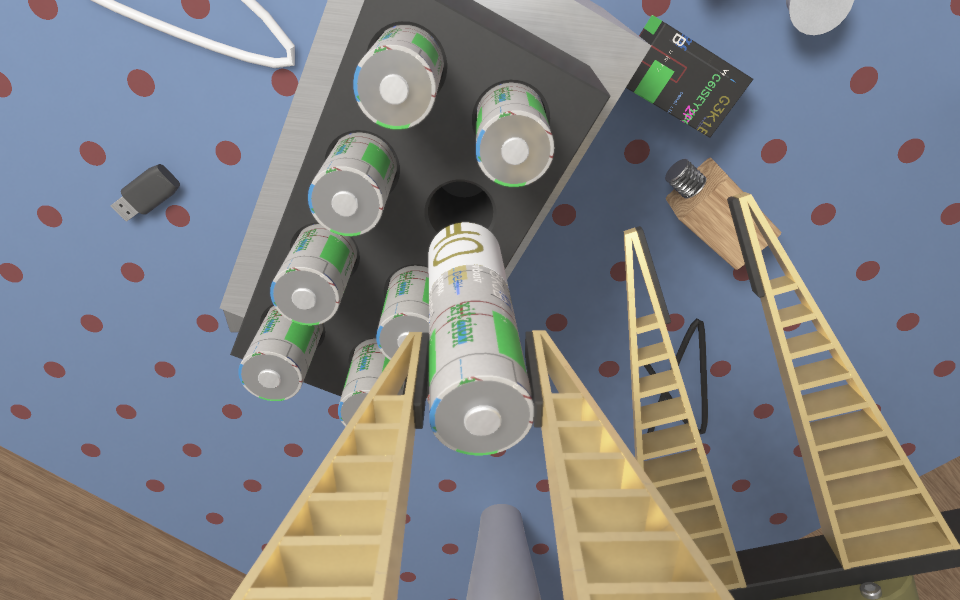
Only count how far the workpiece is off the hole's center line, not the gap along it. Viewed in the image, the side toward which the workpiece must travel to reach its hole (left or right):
Left
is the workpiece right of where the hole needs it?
yes
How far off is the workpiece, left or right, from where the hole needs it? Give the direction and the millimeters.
2.1 mm right
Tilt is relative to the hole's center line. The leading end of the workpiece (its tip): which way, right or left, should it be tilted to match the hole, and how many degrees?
Right, 4°
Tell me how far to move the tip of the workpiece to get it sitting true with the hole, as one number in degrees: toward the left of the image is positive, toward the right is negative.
-4°
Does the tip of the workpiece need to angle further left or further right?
Further right
